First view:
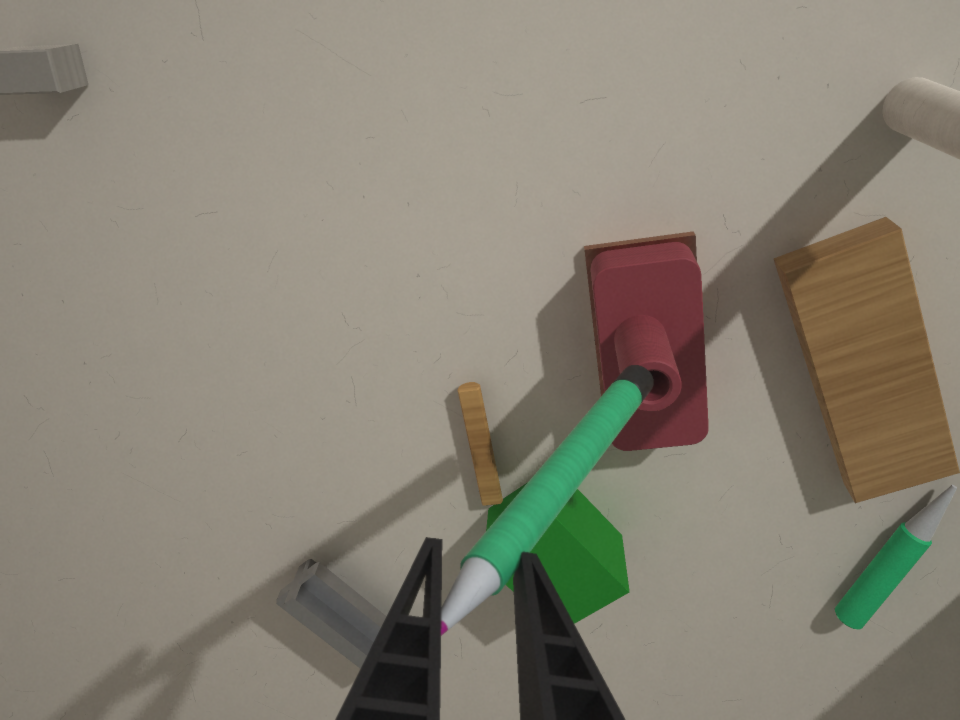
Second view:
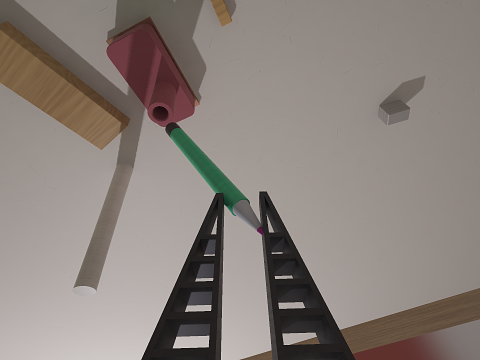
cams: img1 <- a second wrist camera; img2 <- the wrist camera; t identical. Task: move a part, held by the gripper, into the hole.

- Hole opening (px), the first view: (652, 386)
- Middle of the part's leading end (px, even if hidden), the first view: (638, 378)
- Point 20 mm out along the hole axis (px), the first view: (659, 418)
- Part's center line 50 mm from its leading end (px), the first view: (575, 457)
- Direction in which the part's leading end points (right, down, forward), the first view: [0.48, -0.39, 0.78]
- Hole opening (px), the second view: (160, 113)
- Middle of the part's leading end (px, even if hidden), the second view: (171, 128)
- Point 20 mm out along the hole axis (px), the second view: (157, 127)
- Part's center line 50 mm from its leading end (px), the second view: (198, 158)
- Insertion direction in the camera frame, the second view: [-0.11, -0.67, 0.74]
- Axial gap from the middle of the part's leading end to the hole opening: 10.8 mm
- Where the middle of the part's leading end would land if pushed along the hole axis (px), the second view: (172, 121)
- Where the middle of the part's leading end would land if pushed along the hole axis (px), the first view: (634, 363)

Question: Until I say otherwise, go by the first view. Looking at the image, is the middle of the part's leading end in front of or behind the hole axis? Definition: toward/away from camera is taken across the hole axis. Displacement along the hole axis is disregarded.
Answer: In front

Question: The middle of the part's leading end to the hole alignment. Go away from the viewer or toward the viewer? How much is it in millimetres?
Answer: Away, 9.9 mm

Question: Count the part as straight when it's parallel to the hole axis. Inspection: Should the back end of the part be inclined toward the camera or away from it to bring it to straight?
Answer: The back end should be inclined 8° away from the camera.

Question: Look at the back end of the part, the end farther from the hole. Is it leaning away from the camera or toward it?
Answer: Toward it

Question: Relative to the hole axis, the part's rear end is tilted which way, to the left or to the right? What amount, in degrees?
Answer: Left, 23°

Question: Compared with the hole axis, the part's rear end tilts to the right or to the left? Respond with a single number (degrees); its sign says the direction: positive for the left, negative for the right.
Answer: 23

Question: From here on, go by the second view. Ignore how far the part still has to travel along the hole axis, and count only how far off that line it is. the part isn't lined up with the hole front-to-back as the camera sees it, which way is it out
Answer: back, away from the camera

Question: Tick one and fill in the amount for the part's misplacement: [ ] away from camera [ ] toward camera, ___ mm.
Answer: Away from camera, 3.8 mm

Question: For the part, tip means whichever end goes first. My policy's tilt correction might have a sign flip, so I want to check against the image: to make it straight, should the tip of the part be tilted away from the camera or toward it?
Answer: The tip should be tilted toward the camera.

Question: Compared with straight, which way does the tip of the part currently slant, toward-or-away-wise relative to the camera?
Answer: Away from the camera
